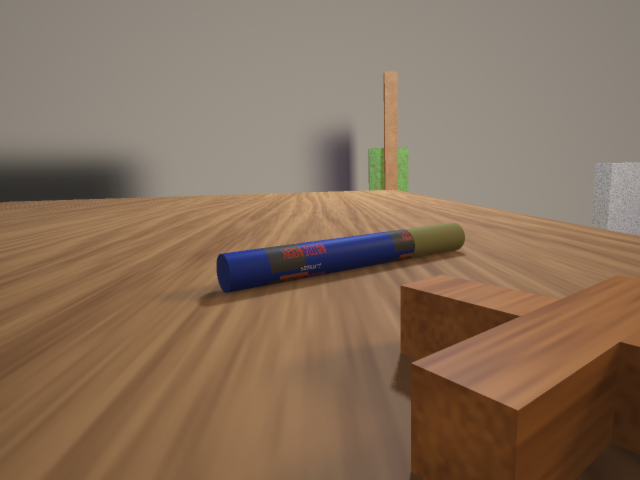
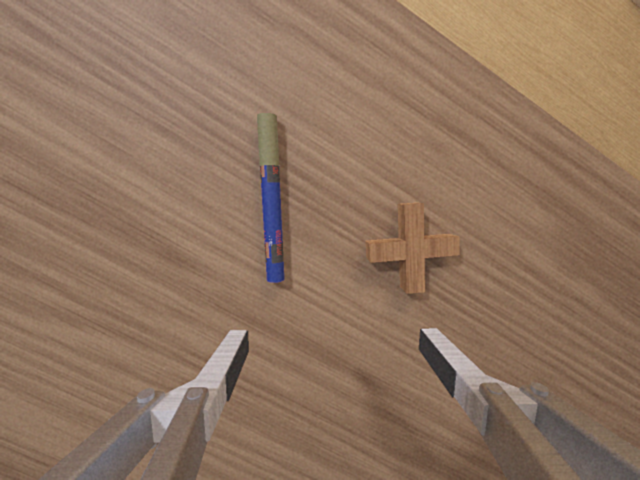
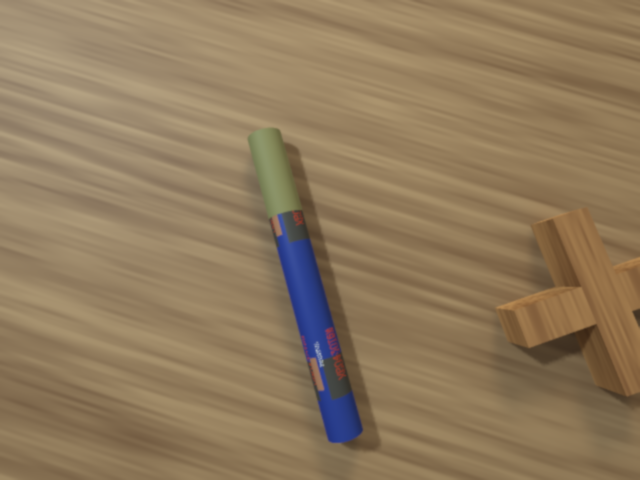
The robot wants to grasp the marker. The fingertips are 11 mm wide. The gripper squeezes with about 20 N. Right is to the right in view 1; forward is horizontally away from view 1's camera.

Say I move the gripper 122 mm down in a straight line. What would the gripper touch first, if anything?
The marker
